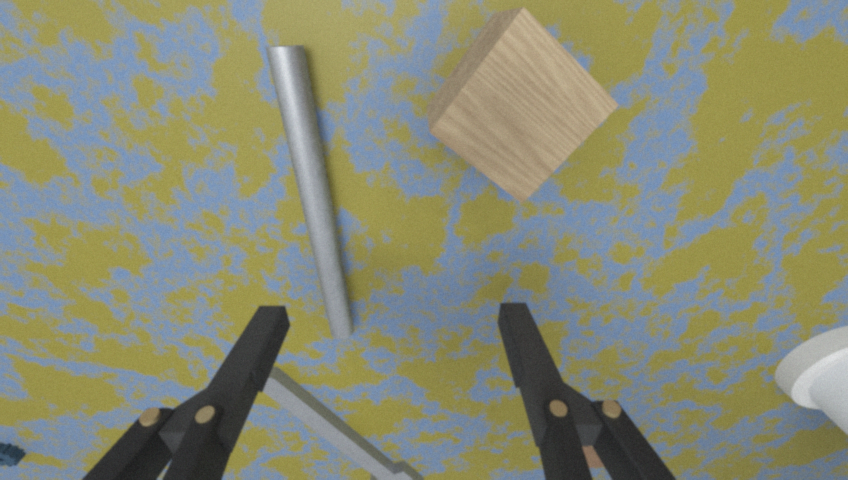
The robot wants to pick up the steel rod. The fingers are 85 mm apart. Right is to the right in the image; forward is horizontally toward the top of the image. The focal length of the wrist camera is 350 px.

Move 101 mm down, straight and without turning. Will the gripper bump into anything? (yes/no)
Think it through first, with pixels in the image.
Path of the gripper's tip: [393, 314] to [402, 205]
Height above the table: 101 mm to 0 mm
After 83 mm, a finger hits the steel rod at [316, 226].
Answer: yes

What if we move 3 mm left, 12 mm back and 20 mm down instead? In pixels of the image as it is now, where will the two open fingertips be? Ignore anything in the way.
[299, 304] and [480, 302]
